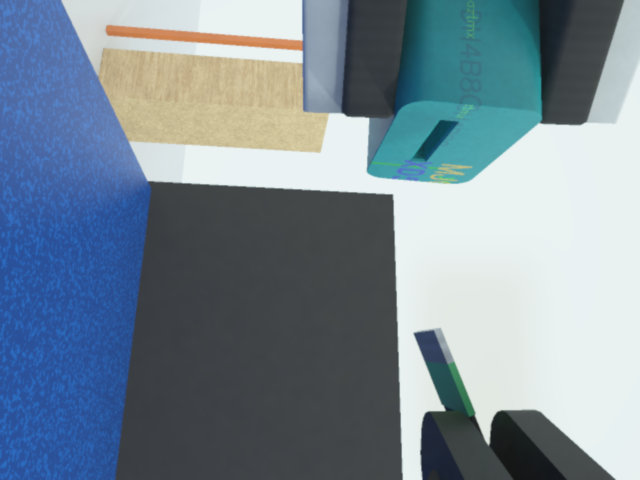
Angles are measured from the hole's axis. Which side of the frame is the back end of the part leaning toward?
Right

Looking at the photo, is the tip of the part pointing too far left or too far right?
It's pointing too far left.

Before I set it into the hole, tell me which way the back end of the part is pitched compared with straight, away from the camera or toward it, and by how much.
Away from the camera by 5.7°

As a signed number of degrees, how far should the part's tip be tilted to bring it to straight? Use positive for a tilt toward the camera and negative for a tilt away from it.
-5.7°

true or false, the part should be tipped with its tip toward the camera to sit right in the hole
false

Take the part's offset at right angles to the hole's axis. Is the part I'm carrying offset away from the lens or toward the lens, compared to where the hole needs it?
It's offset away from the lens.
